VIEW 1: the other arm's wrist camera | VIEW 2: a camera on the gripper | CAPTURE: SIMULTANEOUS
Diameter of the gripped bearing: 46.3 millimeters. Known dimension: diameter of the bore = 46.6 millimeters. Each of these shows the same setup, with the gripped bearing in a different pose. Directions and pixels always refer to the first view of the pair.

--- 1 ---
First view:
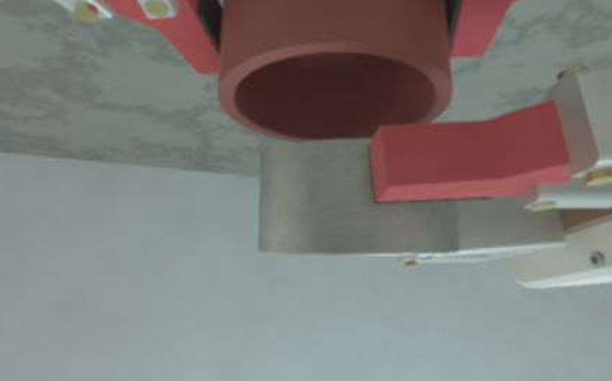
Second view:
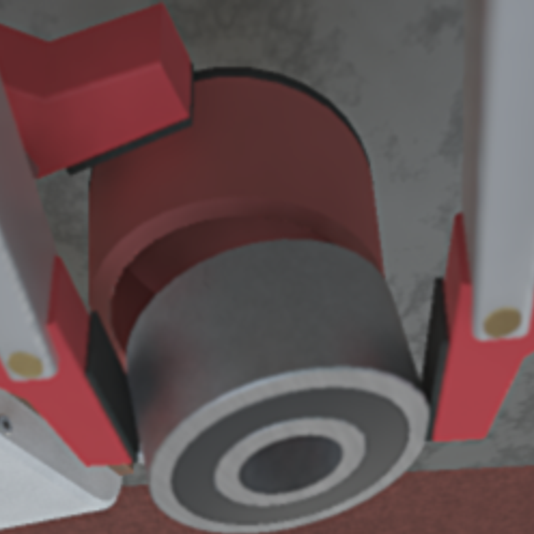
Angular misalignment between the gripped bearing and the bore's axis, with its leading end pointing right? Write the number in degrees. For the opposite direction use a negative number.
1.1

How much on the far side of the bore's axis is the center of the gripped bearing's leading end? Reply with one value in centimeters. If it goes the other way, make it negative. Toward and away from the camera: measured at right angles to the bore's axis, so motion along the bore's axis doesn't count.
0.53

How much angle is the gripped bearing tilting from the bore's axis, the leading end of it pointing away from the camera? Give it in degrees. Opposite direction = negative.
-8.7

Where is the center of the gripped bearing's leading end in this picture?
[357, 158]

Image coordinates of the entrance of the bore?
[335, 105]

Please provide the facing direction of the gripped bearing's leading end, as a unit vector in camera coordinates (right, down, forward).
[0.00, -0.99, 0.13]

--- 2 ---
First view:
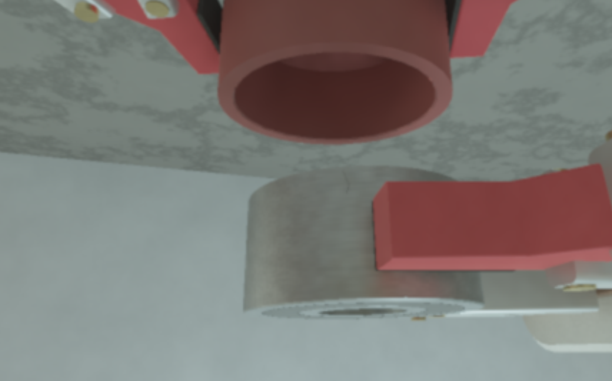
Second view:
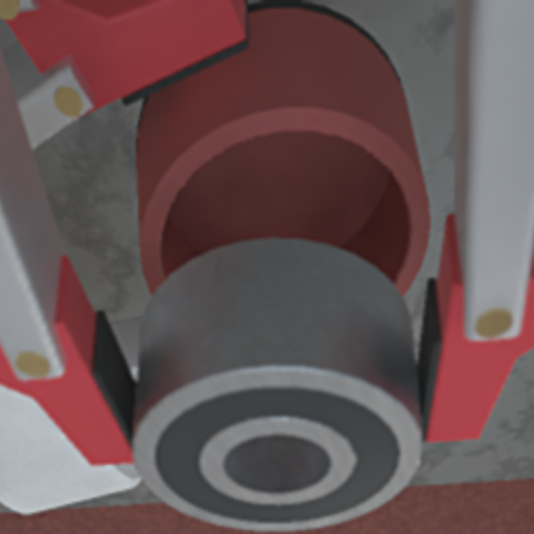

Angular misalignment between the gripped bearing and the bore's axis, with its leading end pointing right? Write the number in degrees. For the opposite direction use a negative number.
-0.7

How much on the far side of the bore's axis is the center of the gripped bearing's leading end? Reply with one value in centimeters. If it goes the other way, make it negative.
-0.29

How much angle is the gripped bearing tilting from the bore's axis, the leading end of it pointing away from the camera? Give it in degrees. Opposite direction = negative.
4.9

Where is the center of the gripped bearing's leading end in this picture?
[357, 206]

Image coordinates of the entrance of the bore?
[335, 105]

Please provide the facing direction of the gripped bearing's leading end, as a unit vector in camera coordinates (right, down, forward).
[-0.02, -0.93, 0.36]

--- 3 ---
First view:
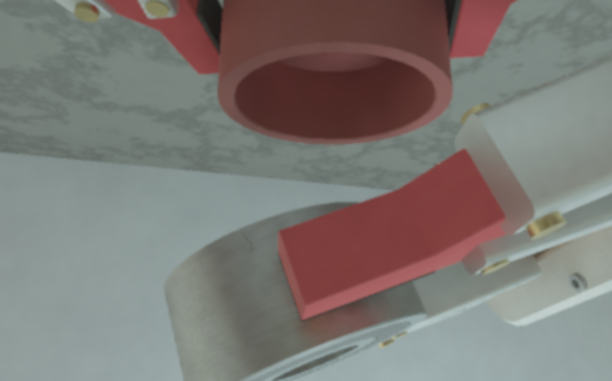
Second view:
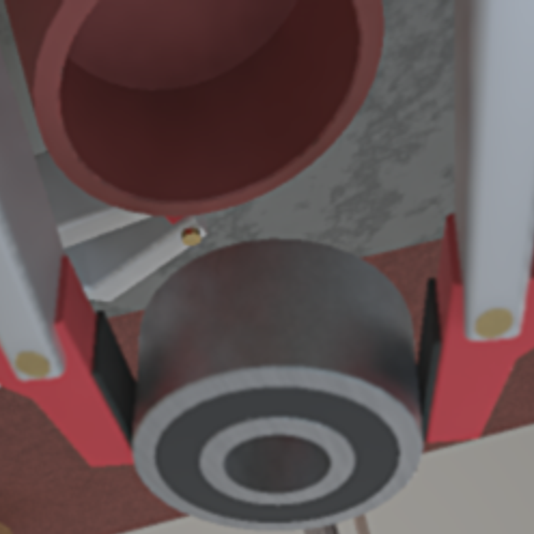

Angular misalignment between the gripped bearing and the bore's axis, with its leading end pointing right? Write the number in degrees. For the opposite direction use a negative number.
-19.8

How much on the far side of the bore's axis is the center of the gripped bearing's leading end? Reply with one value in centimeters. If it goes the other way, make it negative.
-0.18

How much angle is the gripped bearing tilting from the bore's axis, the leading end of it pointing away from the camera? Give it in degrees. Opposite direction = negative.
11.3

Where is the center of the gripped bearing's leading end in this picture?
[279, 258]

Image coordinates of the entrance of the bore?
[335, 105]

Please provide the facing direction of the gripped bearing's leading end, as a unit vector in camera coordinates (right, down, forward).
[-0.36, -0.84, 0.42]

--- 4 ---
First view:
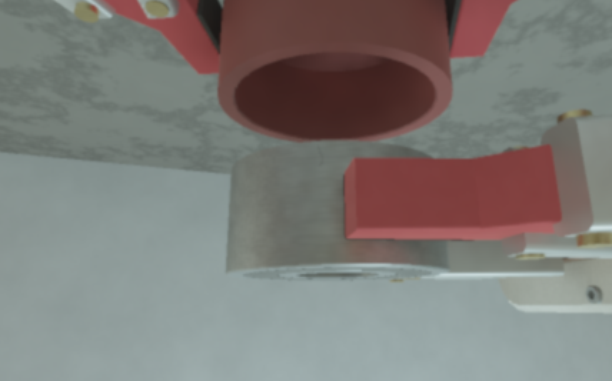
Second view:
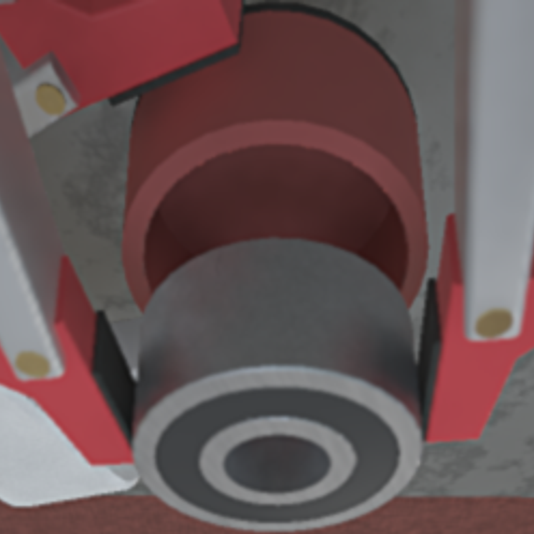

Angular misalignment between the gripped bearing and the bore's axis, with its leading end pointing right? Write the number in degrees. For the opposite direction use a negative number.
0.0

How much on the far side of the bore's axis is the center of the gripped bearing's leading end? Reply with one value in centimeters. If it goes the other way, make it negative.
0.00

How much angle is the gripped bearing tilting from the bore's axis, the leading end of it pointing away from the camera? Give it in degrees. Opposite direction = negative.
0.0

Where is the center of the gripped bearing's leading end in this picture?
[336, 176]

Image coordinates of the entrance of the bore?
[335, 105]

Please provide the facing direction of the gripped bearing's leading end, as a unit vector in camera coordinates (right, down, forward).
[-0.01, -0.96, 0.28]

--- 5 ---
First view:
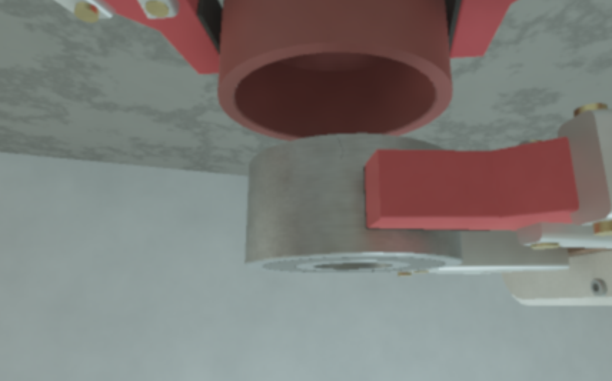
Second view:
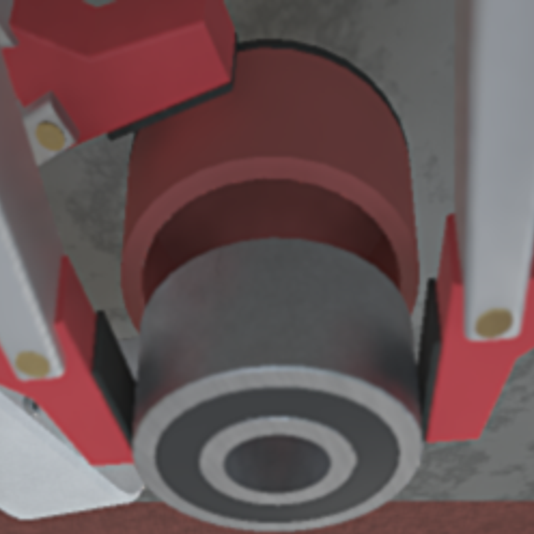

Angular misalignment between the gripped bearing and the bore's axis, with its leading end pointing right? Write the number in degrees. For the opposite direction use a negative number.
0.0

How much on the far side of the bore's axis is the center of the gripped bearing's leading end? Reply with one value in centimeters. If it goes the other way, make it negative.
0.20

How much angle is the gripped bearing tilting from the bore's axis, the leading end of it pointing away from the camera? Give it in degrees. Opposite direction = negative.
0.0

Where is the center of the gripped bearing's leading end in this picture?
[350, 170]

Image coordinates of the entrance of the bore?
[335, 105]

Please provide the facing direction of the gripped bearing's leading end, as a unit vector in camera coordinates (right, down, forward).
[-0.01, -0.96, 0.28]
